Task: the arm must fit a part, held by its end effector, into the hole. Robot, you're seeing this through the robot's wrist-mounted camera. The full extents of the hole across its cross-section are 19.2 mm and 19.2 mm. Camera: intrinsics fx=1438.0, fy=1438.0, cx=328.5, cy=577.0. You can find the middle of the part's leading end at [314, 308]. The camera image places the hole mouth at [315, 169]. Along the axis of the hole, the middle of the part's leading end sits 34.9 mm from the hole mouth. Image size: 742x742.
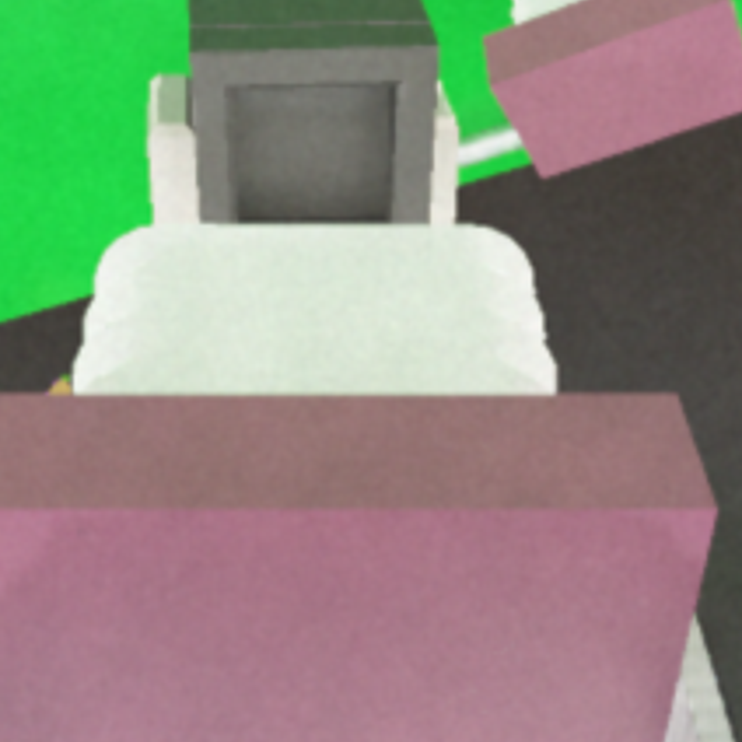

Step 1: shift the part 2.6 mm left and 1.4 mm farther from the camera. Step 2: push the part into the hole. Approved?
No. That move goes the wrong way. Swing the part's back end 4° right, pivoting on its tip. Move the part 2.6 mm right and 1.4 mm farther from the camera. Then guide it straight in.
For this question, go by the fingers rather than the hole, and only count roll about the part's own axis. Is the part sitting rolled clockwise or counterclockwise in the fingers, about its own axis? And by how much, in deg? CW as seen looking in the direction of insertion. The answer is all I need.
0°
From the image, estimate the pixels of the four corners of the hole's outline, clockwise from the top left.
[232, 93], [398, 88], [392, 240], [238, 245]
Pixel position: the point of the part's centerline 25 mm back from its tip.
[314, 452]
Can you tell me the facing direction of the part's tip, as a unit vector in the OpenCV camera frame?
[-0.01, -0.64, 0.76]
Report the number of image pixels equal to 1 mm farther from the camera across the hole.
7.9
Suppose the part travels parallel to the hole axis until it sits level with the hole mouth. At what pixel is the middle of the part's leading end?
[292, 162]
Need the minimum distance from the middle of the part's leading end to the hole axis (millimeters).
2.9
